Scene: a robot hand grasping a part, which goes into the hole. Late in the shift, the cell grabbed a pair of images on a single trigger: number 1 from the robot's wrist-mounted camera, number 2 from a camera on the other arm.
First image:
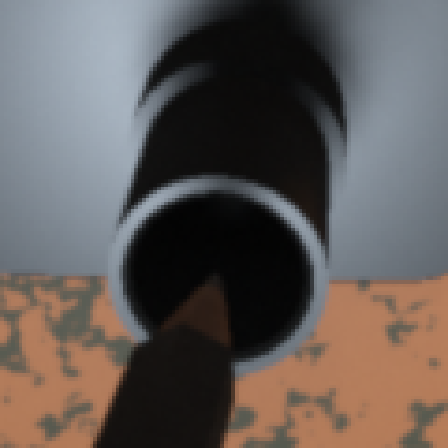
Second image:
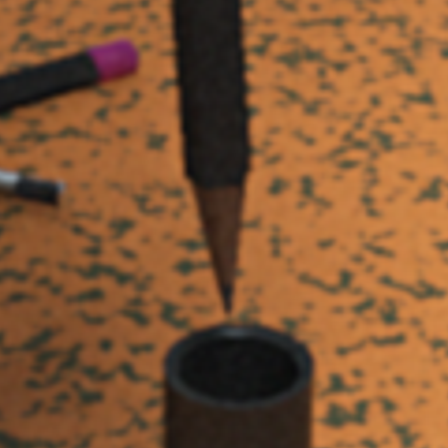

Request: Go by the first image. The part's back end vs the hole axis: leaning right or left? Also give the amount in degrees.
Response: Left, 3 degrees
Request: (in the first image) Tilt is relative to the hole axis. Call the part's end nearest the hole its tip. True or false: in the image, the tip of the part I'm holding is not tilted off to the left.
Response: True
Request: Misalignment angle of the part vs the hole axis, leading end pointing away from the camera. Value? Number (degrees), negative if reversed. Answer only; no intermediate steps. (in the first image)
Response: 2
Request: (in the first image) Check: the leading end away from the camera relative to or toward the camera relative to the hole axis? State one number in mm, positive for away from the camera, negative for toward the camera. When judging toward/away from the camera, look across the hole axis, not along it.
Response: -3.0
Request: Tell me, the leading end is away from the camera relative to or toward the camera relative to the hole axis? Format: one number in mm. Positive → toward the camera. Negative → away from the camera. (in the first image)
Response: 3.0
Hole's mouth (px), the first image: (217, 279)
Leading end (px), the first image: (216, 278)
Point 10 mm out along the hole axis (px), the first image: (211, 320)
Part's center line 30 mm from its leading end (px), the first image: (173, 406)
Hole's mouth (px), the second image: (239, 364)
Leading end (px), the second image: (228, 314)
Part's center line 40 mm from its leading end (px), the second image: (210, 65)
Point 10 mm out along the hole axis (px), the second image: (239, 305)
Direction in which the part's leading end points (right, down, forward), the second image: [0.04, 0.88, 0.48]
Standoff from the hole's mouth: 6.9 mm
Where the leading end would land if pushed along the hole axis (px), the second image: (227, 354)
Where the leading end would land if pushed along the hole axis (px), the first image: (220, 252)
